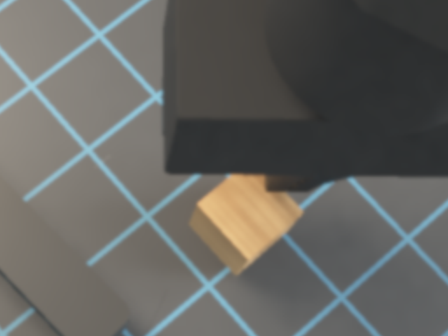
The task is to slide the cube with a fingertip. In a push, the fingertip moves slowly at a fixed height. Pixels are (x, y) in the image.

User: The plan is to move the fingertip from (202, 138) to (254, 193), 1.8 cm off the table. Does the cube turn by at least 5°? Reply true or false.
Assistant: true
